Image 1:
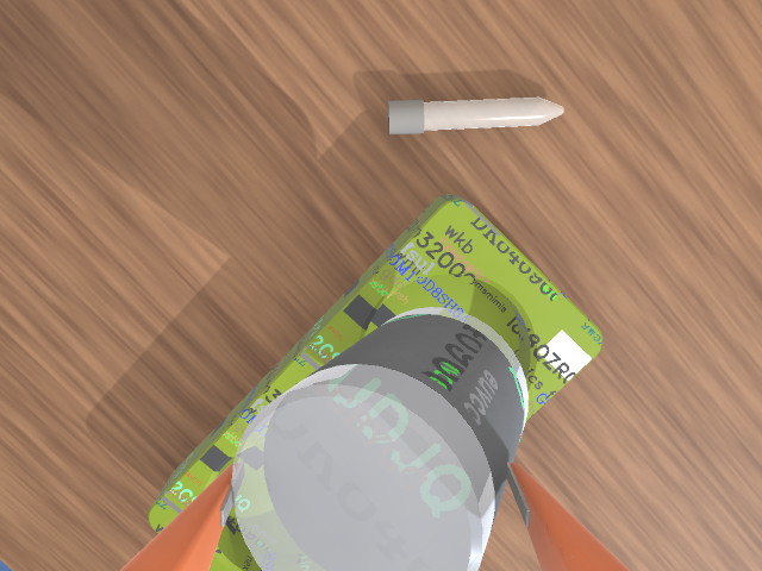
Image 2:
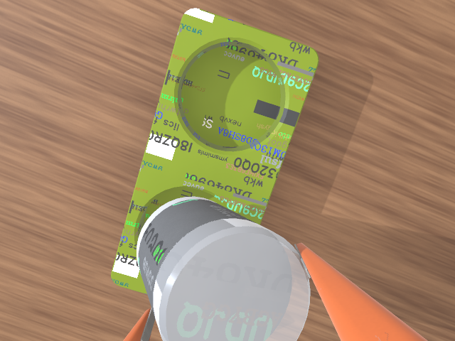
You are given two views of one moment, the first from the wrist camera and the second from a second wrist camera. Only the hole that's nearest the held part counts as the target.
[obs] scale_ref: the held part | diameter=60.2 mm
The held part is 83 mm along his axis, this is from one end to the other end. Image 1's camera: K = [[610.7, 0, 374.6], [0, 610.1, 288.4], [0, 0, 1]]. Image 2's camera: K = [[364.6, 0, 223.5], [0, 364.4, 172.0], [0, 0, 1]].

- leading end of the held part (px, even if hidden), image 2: (188, 247)
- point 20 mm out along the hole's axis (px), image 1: (453, 377)
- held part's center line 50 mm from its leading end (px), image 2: (214, 277)
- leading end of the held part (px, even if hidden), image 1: (439, 391)
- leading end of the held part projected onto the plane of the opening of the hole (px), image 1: (432, 365)
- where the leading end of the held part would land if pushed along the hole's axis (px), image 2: (192, 230)
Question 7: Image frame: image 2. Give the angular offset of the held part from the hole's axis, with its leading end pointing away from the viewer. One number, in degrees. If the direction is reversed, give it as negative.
+12.3
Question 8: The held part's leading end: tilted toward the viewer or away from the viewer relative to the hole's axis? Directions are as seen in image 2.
away
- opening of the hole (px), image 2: (187, 237)
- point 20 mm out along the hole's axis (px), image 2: (183, 250)
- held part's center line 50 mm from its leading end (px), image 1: (392, 453)
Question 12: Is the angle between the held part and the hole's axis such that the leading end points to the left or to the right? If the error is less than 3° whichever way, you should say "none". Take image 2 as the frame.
left
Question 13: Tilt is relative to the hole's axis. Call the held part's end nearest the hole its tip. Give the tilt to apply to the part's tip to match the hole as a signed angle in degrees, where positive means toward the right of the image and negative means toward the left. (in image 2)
+16.5°
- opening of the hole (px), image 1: (446, 358)
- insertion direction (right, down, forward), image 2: [0.00, -0.22, 0.98]
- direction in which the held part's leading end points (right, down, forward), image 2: [-0.32, -0.08, 0.94]
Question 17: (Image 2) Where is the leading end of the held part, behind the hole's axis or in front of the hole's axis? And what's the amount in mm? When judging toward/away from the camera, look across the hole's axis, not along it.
in front, 5.6 mm
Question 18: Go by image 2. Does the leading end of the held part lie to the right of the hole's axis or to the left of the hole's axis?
right
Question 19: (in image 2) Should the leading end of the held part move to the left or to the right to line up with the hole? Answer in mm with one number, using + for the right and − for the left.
-2.4
